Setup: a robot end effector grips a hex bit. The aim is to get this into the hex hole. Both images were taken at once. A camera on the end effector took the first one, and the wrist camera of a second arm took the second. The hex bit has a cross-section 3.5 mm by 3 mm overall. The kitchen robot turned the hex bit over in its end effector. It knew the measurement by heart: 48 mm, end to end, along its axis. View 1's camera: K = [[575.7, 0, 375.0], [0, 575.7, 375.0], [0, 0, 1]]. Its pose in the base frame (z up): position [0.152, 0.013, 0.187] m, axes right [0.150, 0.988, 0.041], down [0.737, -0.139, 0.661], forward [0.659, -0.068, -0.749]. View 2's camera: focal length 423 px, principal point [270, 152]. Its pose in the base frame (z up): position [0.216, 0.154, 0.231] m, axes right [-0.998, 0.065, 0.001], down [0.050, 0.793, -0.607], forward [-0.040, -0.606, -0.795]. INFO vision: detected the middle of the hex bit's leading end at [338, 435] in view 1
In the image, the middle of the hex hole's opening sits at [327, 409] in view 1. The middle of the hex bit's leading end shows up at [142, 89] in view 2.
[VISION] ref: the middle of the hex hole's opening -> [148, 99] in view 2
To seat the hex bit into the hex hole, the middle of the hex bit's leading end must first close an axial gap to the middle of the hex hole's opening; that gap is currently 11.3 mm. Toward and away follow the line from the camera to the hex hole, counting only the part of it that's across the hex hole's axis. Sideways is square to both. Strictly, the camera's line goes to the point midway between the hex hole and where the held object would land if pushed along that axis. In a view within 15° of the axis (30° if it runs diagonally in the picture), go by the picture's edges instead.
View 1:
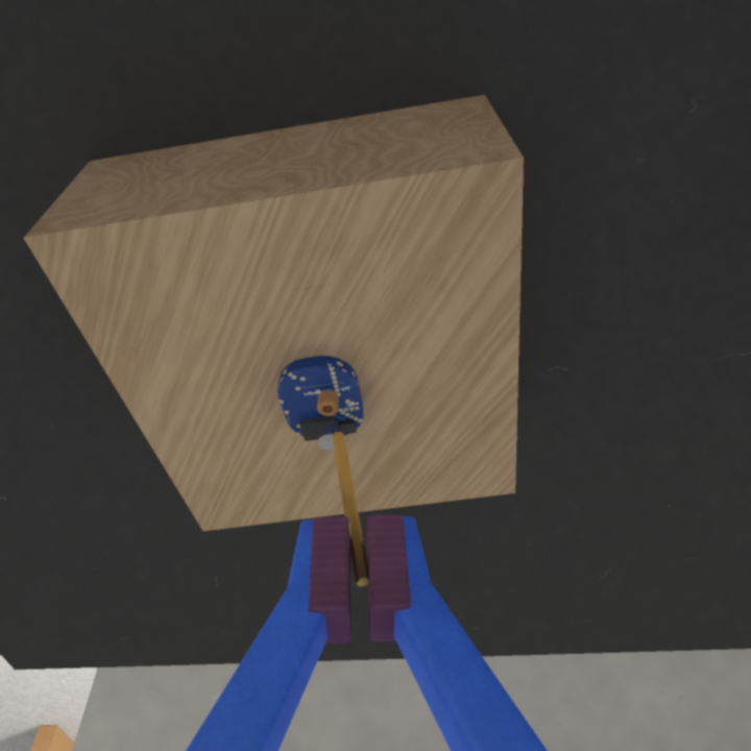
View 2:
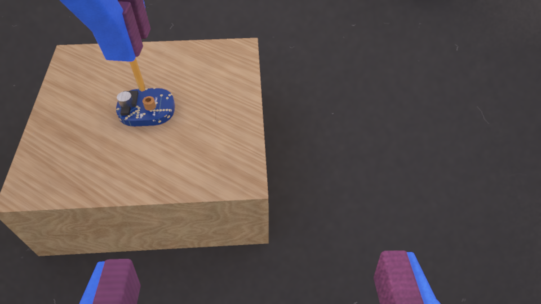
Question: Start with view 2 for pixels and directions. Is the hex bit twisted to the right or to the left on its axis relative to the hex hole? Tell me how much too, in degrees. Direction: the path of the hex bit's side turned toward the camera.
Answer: left, 9°
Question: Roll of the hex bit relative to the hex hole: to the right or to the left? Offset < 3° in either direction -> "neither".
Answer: left
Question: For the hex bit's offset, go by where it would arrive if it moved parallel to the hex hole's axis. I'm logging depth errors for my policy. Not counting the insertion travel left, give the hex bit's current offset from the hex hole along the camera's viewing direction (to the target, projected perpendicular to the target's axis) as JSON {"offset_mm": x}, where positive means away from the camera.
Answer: {"offset_mm": -3.0}
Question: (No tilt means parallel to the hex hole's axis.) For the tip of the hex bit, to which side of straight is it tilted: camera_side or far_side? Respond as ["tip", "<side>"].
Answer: ["tip", "far_side"]
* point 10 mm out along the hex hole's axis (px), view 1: [327, 433]
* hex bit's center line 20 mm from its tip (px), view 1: [347, 488]
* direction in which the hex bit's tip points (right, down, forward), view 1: [-0.17, -0.61, 0.78]
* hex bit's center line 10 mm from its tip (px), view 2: [138, 76]
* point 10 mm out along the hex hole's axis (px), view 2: [143, 86]
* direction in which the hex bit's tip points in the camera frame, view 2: [-0.05, 0.50, 0.87]
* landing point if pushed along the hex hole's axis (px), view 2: [147, 104]
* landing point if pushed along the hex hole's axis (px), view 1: [338, 408]
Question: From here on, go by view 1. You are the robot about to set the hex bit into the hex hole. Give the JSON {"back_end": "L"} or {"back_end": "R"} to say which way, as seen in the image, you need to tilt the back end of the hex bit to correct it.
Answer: {"back_end": "L"}
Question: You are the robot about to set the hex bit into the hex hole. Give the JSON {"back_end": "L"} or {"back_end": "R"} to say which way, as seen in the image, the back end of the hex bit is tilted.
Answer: {"back_end": "R"}
